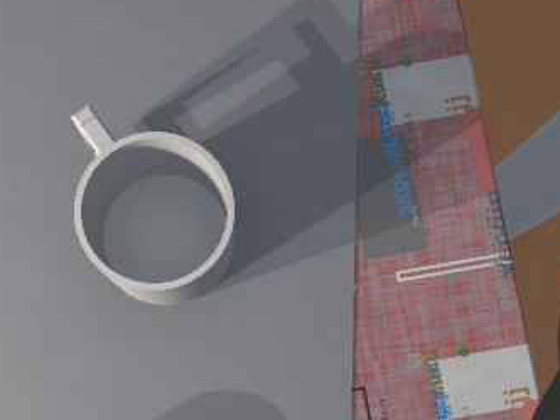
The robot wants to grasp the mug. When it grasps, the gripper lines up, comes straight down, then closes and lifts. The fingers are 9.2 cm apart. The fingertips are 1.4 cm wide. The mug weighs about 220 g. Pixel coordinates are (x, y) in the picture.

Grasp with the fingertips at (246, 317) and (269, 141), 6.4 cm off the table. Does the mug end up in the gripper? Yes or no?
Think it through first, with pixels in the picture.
Way in: clear.
Between the pads: nothing. They close 0.5 cm to the side of it.
Answer: No
